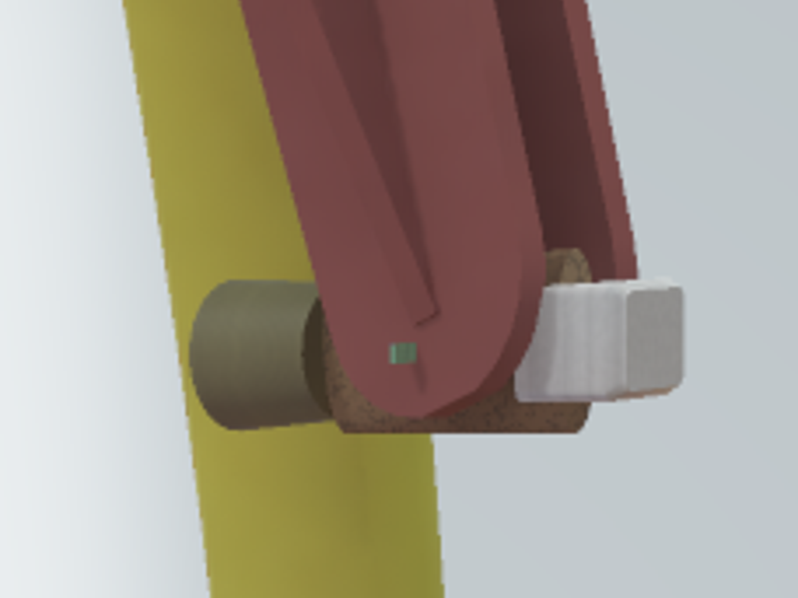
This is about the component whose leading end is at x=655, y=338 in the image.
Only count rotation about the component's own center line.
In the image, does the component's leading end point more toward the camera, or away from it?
toward
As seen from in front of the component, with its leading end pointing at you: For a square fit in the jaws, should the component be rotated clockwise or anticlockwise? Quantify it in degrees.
clockwise, 5 degrees
